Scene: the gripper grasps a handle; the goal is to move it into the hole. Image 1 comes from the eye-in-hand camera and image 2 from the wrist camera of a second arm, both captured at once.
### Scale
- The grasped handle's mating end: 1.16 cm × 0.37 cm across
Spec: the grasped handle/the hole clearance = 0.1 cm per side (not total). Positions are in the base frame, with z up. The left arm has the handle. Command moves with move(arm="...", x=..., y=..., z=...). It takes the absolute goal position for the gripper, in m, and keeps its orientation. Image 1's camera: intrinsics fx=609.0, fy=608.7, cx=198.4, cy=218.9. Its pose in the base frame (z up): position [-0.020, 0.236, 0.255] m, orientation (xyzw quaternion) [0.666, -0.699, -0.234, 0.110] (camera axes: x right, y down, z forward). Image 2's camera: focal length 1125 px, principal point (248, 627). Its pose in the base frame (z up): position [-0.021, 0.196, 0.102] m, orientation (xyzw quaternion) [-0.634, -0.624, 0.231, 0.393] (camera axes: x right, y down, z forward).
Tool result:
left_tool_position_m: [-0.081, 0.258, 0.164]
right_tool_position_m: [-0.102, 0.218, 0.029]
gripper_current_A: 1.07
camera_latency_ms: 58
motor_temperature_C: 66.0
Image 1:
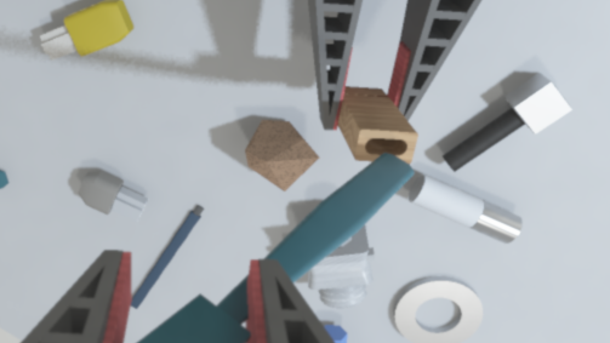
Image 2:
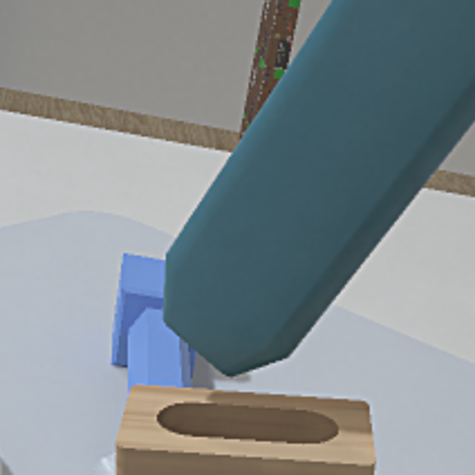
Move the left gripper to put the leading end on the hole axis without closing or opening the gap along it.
move(arm="left", x=-0.077, y=0.261, z=0.165)
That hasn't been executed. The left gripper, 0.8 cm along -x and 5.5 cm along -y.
move(arm="left", x=-0.089, y=0.203, z=0.164)
